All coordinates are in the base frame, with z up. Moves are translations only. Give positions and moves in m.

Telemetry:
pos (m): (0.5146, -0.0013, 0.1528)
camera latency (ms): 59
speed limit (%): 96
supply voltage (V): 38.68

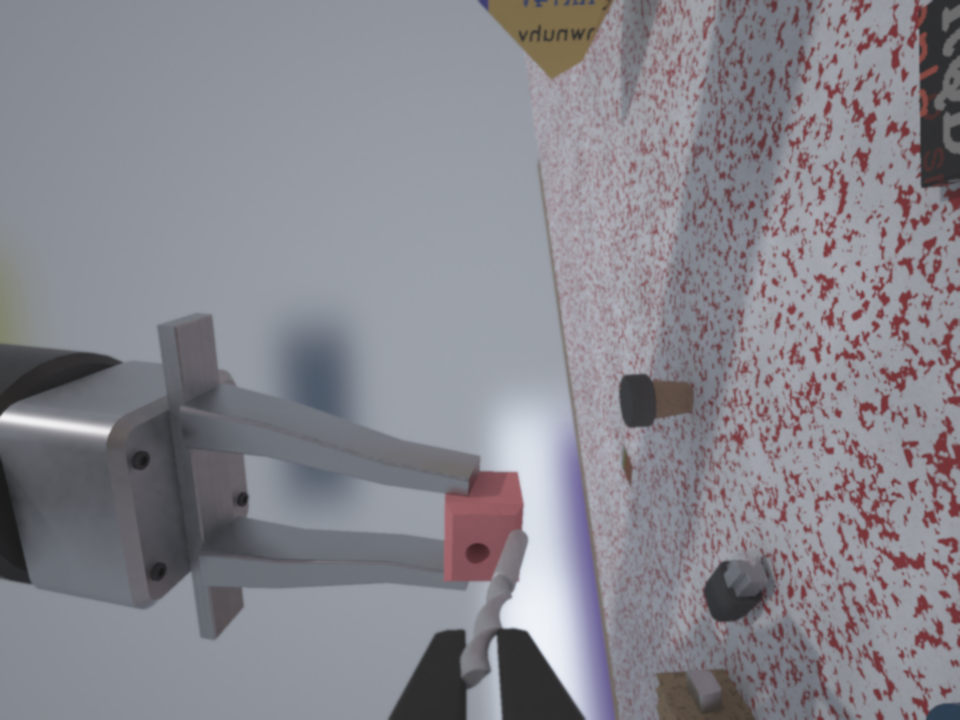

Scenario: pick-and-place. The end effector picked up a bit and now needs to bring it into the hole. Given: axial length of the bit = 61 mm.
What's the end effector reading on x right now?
0.5146 m

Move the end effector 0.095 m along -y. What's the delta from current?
(0.0000, -0.0950, 0.0000)
